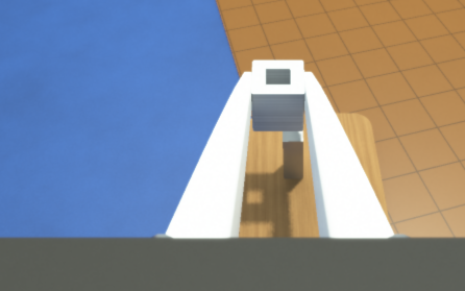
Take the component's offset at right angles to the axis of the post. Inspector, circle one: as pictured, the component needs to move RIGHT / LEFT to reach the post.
Right
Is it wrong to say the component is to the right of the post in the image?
Yes
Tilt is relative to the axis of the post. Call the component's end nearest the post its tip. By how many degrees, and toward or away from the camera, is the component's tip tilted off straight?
3 degrees, toward the camera.
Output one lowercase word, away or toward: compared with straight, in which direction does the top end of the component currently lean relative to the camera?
away
